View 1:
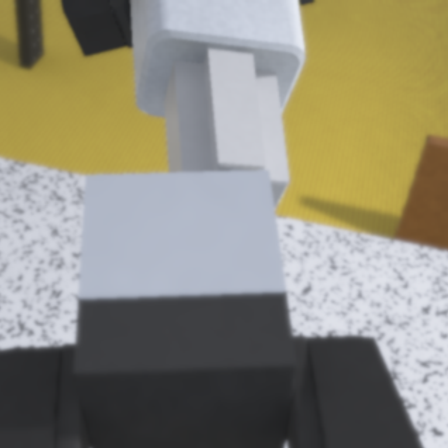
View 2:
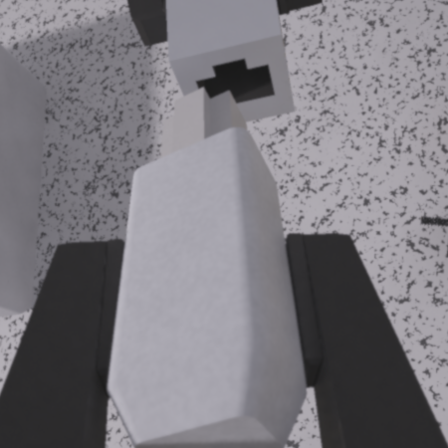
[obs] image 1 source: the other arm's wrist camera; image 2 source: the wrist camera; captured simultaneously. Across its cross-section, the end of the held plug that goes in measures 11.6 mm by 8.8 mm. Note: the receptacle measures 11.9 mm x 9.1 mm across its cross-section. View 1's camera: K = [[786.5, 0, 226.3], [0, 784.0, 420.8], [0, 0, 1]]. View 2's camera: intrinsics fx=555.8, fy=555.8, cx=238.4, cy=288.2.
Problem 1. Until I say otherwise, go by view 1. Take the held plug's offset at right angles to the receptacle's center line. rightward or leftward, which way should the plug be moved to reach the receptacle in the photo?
leftward

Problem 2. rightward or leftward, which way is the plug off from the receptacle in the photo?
rightward

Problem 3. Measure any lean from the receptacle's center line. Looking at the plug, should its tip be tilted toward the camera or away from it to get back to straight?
toward
